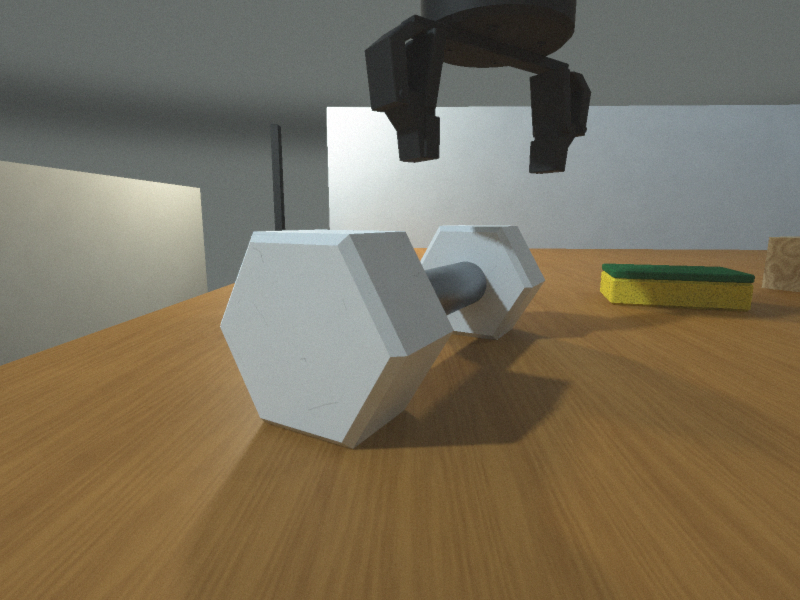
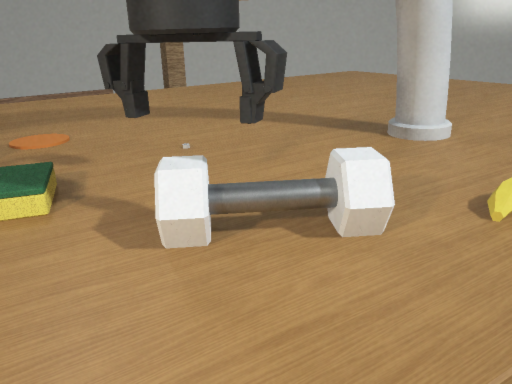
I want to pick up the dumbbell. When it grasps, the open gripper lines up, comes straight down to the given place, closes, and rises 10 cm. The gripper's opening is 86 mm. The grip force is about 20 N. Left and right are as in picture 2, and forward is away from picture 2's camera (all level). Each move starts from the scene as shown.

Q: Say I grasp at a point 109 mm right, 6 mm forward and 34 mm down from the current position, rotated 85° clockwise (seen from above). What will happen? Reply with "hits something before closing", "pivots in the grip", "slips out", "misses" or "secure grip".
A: slips out

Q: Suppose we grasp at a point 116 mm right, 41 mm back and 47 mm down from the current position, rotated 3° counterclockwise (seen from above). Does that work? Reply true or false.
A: false
